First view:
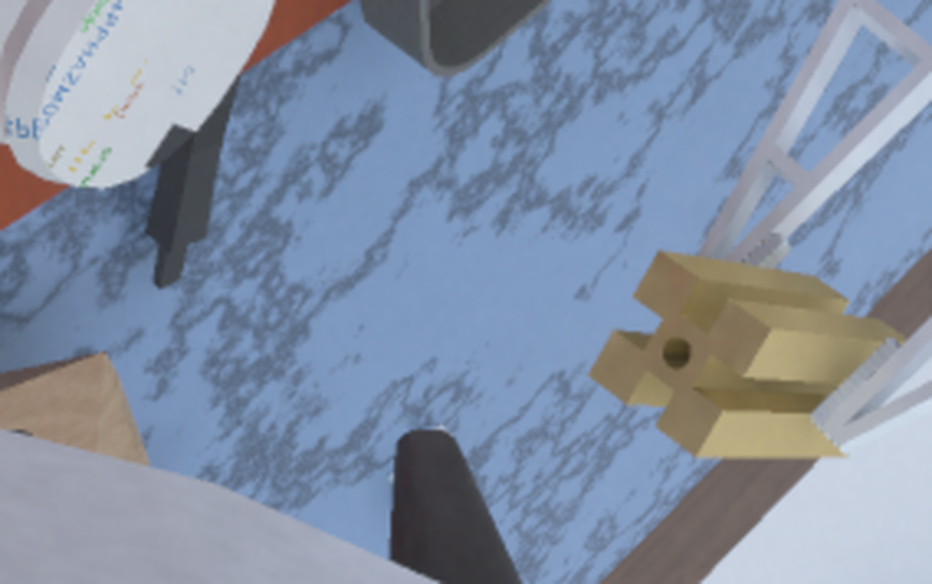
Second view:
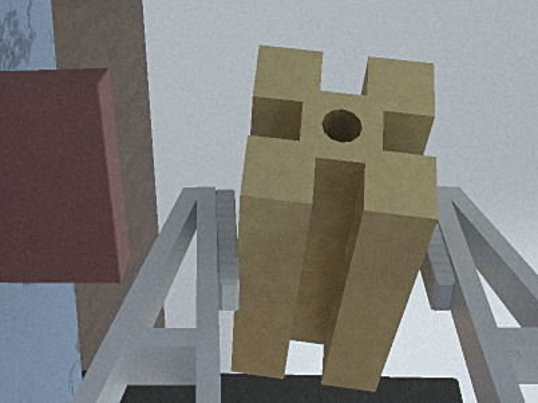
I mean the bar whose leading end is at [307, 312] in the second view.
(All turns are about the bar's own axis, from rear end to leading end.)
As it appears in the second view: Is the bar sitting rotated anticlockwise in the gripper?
No

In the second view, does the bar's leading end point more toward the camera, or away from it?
Away

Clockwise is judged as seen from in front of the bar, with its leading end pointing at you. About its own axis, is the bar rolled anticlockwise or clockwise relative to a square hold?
Anticlockwise

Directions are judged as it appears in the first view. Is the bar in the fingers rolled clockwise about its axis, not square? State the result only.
No

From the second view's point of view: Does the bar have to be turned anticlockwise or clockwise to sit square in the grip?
Anticlockwise

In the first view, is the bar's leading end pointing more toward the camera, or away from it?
Toward
